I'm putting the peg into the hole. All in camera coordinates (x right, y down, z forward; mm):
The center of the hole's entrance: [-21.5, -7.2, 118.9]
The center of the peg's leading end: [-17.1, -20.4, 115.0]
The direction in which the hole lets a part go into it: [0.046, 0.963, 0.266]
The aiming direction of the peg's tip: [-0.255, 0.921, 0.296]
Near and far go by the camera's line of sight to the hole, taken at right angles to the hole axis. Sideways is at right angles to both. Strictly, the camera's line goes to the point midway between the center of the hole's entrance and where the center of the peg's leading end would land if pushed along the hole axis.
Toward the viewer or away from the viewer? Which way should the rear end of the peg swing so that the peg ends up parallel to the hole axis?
Away
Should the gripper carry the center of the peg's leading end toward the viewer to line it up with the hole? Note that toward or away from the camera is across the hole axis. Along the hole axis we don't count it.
No
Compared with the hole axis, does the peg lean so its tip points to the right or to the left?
Left
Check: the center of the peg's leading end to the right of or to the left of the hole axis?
Right
